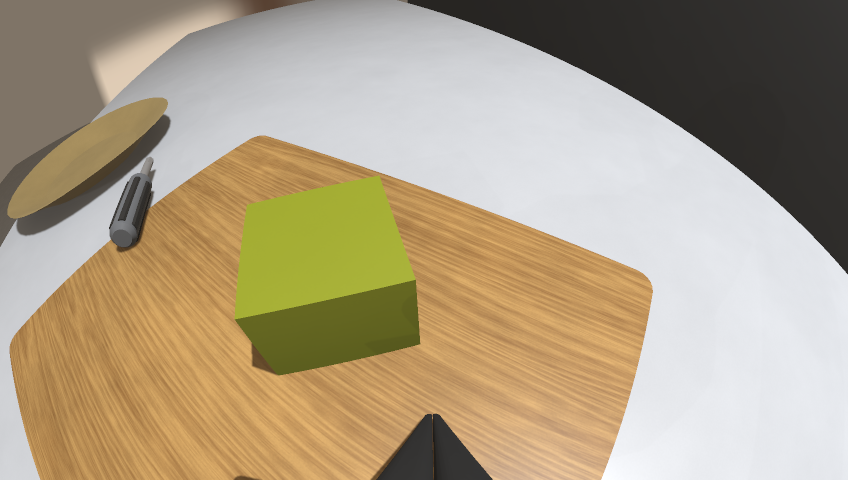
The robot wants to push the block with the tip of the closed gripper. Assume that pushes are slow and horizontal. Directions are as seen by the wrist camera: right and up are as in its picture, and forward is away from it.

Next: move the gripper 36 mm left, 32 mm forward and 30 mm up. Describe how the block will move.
It slides along with almost no turn.

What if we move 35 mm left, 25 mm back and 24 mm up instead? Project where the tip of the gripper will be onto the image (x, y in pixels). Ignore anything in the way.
(297, 377)

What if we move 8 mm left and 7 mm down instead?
(407, 435)

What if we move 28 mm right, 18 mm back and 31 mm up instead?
(537, 342)
